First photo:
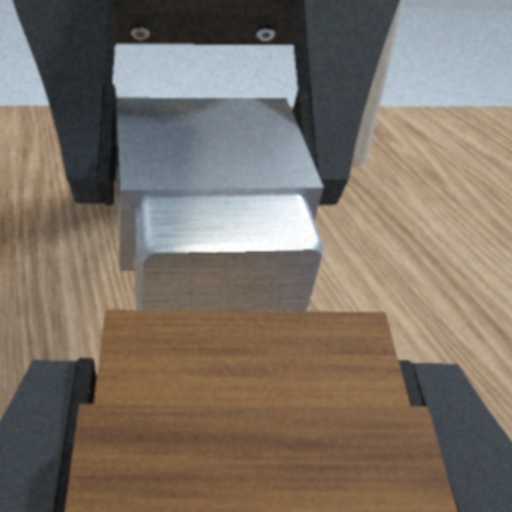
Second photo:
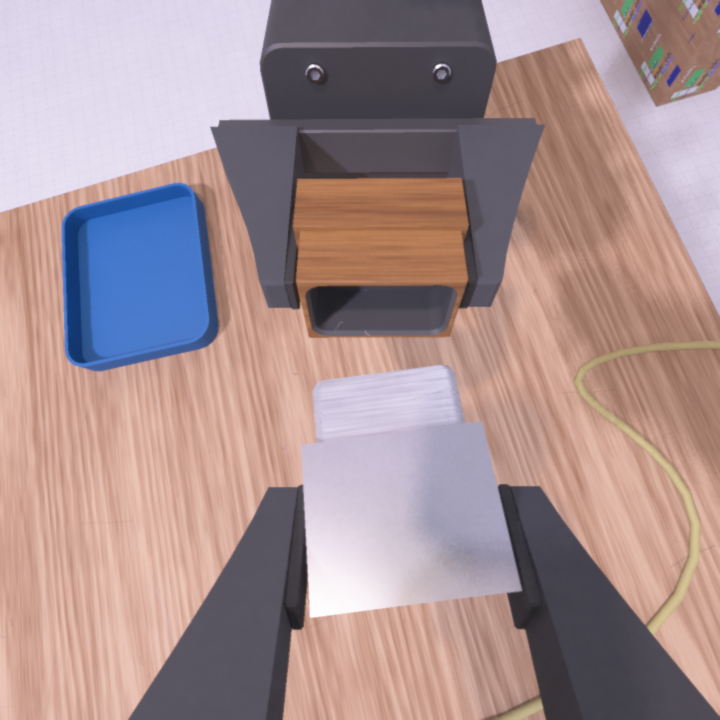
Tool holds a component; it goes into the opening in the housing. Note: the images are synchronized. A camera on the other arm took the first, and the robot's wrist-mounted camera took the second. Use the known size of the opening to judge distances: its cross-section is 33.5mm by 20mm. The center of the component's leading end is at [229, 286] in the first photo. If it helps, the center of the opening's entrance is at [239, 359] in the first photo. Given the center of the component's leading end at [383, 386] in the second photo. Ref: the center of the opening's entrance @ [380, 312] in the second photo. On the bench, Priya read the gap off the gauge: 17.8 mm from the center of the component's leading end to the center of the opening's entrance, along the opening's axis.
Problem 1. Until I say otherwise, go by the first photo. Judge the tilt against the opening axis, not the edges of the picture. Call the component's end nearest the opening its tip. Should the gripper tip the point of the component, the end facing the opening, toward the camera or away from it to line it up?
Away from it
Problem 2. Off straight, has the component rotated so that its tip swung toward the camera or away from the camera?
Toward the camera
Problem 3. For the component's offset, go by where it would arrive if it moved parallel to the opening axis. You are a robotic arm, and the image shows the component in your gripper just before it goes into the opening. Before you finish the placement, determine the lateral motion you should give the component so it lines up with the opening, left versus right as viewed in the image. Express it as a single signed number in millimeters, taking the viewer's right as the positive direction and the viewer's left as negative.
+0.9 mm
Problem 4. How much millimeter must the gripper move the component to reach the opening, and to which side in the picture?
0.9 mm to the right
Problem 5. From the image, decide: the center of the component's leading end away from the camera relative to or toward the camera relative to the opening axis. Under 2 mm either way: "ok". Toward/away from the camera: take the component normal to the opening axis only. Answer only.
away
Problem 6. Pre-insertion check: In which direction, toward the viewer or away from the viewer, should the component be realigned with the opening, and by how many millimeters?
Toward the viewer, 4.9 mm
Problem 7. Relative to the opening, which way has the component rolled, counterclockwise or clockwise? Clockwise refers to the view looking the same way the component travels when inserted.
counterclockwise
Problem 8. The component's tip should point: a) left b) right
a
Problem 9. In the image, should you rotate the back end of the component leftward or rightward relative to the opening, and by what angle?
Rightward, 7°
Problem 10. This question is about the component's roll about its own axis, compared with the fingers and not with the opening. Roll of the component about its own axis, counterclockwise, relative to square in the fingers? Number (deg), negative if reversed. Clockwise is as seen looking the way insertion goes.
4
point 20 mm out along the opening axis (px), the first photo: [233, 258]
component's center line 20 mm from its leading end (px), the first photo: [213, 210]
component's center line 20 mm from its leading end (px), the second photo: [395, 471]
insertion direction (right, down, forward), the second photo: [0.00, -0.88, 0.47]
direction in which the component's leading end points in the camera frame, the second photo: [-0.11, -0.90, 0.42]
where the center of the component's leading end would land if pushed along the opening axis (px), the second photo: [381, 323]
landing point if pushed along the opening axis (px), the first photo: [234, 377]
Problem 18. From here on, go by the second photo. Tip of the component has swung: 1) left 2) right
1
